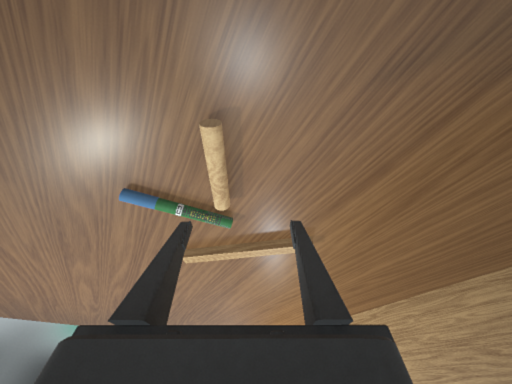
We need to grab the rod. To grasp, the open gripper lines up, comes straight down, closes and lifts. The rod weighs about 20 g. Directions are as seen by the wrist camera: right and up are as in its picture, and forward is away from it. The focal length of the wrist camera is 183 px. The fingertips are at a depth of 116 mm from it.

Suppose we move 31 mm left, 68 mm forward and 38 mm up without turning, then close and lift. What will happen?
The fingers miss it, and close on air.
